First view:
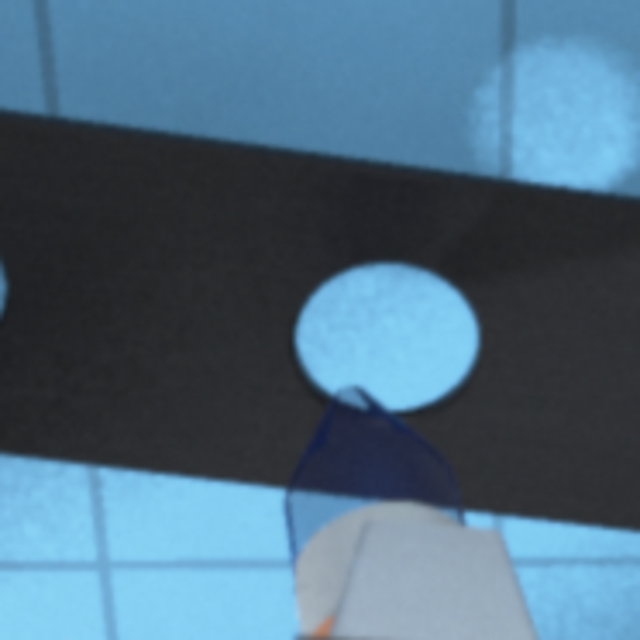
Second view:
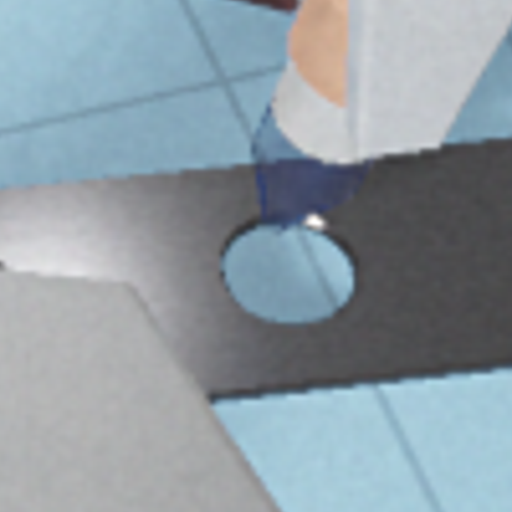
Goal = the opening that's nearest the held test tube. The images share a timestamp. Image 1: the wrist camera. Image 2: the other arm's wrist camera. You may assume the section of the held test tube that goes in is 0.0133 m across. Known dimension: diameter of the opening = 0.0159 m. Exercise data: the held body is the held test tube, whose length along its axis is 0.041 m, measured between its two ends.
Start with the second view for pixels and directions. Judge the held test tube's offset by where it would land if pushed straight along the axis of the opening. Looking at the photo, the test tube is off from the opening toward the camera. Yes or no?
Yes

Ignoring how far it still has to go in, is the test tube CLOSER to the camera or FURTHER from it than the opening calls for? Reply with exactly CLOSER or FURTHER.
CLOSER

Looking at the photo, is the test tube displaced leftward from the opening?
Yes

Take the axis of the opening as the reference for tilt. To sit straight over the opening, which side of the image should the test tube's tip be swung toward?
Right

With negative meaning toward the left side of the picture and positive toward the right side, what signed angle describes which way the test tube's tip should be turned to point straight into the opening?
+10°

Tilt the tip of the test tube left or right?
Right
